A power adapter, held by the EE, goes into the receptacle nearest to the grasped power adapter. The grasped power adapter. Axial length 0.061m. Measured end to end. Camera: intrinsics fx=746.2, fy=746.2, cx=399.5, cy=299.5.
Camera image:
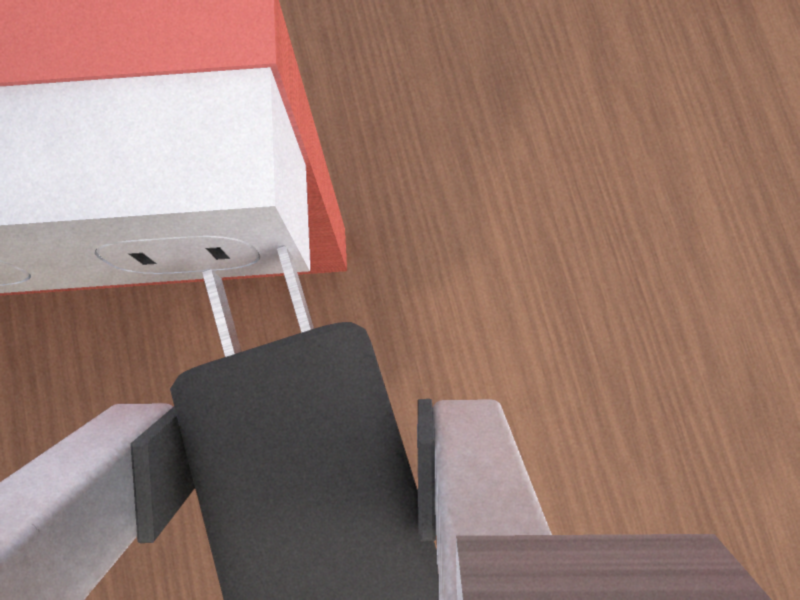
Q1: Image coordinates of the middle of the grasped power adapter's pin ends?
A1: (247, 261)

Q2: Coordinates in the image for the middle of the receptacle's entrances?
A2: (180, 256)

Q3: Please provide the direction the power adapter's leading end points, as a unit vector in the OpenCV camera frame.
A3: [-0.30, -0.93, 0.20]

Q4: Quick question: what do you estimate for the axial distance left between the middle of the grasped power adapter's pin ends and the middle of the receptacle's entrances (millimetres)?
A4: 1.8

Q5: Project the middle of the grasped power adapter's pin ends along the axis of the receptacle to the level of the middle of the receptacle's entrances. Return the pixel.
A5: (247, 251)

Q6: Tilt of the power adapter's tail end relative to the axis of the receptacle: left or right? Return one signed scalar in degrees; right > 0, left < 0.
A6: +13

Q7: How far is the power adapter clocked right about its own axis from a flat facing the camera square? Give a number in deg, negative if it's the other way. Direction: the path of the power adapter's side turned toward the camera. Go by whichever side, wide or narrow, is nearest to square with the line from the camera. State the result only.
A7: -8

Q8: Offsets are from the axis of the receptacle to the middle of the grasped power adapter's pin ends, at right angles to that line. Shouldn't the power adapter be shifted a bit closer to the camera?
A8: No

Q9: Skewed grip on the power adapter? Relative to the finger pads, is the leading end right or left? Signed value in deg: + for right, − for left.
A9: -17

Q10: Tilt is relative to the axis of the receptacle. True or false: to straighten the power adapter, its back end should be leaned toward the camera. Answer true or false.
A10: false
